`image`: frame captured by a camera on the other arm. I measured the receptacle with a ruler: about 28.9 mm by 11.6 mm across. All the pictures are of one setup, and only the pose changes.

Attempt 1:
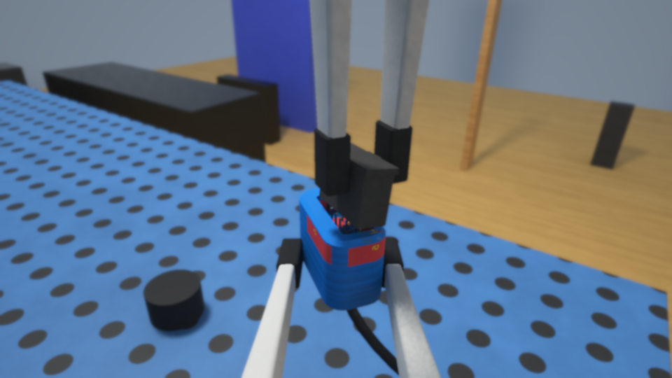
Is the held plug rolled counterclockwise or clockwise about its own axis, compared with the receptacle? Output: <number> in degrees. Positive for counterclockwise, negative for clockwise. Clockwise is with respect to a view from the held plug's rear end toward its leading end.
+6.4

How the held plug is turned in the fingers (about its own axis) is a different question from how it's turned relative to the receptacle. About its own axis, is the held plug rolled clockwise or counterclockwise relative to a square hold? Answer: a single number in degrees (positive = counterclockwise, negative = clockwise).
+2.6

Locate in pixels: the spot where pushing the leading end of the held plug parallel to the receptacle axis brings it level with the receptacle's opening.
(349, 219)

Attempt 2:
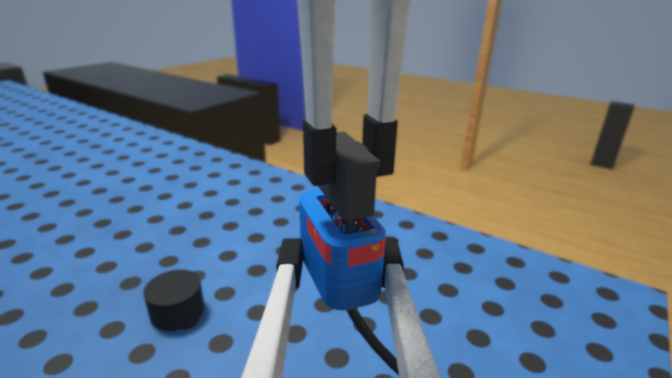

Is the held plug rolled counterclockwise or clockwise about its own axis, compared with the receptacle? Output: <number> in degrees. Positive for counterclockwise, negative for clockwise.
0.0

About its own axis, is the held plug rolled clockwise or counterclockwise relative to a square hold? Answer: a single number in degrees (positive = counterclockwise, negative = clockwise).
0.0

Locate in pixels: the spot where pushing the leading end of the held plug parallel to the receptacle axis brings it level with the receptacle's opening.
(343, 211)

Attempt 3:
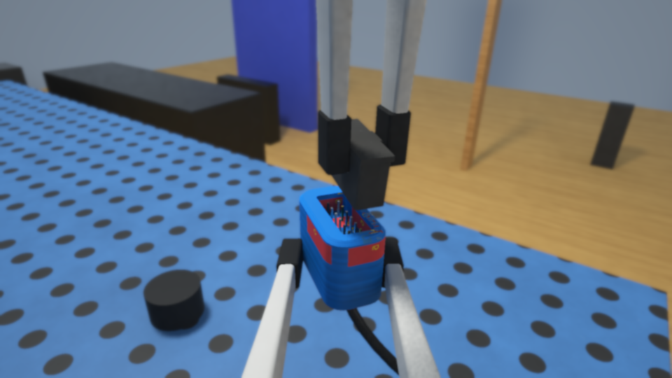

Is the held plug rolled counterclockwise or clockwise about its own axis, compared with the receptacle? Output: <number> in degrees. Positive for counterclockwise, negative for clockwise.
0.0

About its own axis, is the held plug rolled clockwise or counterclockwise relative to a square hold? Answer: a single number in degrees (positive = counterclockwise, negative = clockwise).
-0.1

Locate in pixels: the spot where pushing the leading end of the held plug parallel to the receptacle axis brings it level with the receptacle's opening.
(353, 205)

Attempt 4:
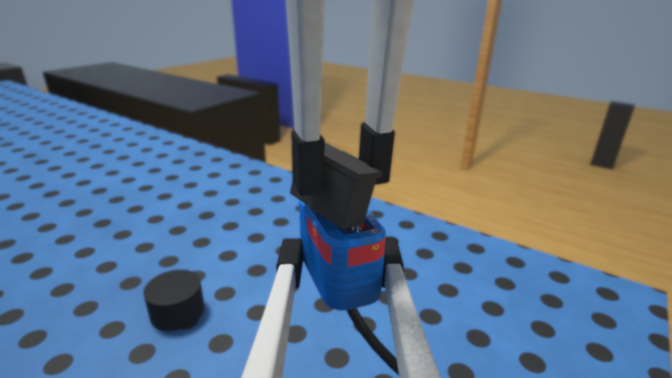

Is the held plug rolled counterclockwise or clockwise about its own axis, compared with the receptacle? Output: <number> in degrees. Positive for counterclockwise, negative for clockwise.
+22.9

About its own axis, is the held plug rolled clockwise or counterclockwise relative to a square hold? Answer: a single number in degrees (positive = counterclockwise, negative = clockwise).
+22.9

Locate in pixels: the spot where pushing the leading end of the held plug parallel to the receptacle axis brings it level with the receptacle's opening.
(325, 214)

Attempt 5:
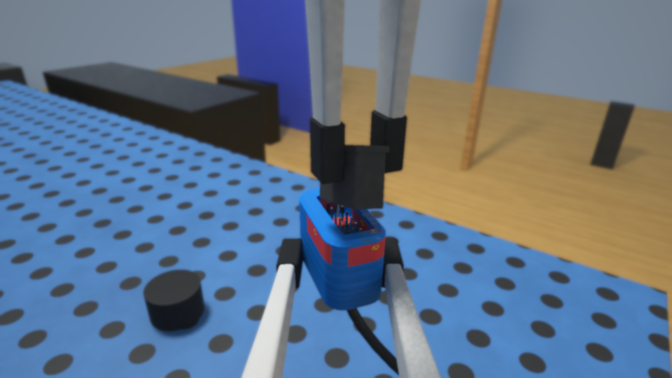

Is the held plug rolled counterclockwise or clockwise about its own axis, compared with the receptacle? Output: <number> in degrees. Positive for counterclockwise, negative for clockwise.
+3.1

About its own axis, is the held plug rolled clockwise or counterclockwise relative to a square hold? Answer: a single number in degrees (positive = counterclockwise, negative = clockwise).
+1.5

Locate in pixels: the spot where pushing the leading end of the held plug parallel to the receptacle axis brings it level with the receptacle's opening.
(348, 218)

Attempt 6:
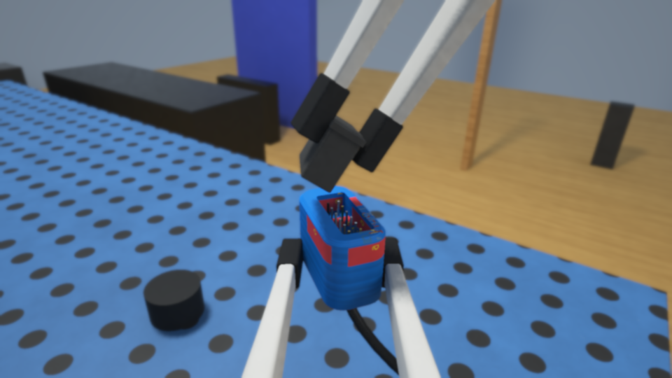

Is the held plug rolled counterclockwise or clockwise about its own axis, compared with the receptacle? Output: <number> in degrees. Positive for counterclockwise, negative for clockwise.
-16.9

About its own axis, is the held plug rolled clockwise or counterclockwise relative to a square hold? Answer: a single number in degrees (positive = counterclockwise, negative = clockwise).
-16.9

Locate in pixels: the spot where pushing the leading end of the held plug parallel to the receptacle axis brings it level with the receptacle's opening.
(313, 211)

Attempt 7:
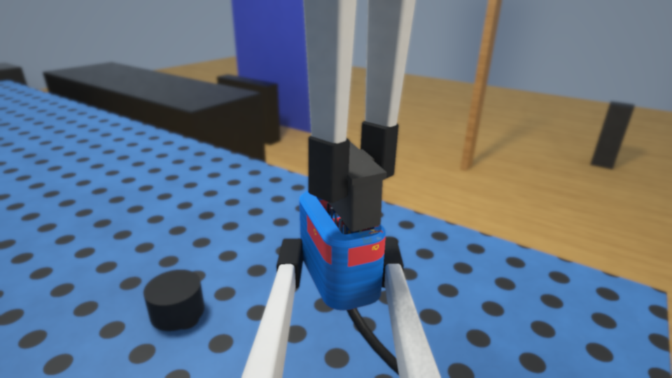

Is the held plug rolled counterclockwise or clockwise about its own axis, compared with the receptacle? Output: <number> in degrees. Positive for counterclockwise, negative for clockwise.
+1.9

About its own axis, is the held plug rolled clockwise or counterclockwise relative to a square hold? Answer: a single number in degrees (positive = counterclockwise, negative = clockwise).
-24.8

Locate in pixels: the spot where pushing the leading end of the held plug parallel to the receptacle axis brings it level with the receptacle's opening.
(348, 213)
